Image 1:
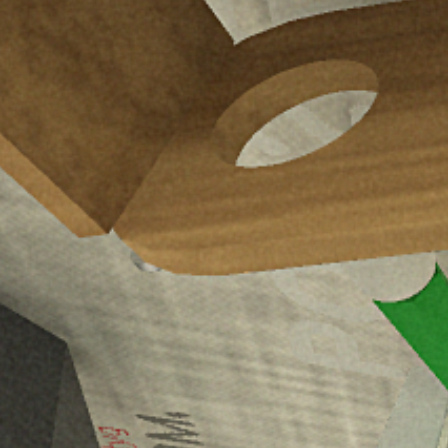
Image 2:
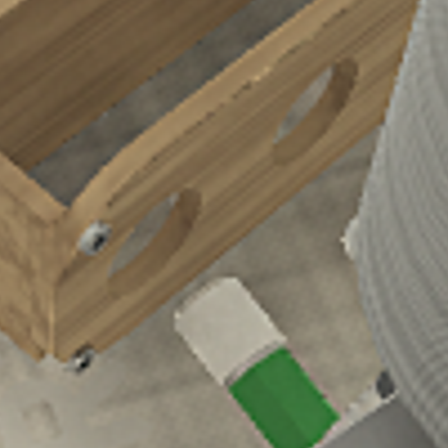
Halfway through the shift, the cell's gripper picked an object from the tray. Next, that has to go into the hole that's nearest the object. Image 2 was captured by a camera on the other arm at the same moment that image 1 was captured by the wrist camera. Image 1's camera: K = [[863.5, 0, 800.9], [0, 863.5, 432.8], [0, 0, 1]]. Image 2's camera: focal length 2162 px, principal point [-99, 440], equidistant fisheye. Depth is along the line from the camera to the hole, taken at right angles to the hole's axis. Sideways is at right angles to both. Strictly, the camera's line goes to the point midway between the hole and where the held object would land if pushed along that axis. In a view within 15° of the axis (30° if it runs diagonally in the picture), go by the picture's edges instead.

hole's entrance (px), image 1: [316, 141]

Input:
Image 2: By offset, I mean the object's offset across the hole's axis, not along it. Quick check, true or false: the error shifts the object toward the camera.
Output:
True

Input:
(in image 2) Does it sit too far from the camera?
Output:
No.
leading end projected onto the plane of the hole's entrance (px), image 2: [145, 249]
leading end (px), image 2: [201, 296]
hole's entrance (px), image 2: [154, 243]

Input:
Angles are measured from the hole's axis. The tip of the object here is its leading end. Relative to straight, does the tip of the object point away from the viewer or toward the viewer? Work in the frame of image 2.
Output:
toward

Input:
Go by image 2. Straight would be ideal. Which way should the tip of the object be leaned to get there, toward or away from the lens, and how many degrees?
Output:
Away from the lens, 5°
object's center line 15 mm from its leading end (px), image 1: [412, 290]
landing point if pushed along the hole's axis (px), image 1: [303, 143]

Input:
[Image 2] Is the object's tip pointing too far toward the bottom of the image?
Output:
No
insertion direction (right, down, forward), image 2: [-0.68, -0.64, 0.37]

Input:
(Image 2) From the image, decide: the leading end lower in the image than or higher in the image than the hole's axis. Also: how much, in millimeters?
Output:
1 mm lower

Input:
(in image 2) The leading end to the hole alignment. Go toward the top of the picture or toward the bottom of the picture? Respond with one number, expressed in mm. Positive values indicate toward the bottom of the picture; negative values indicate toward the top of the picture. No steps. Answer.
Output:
-1
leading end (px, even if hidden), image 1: [355, 214]
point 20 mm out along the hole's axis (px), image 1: [416, 279]
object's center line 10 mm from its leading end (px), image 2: [251, 361]
